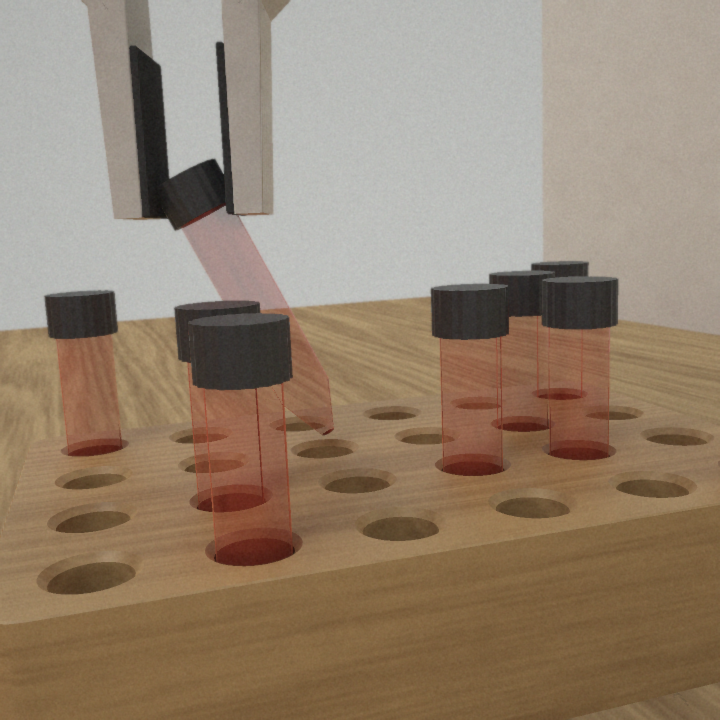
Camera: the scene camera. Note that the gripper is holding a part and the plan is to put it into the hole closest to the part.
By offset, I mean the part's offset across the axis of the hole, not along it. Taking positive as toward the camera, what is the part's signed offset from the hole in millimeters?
-5.3 mm
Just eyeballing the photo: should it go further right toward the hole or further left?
It should go further left.
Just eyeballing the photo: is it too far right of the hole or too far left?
It's too far right.
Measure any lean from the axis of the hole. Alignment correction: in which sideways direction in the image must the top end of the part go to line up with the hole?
Right
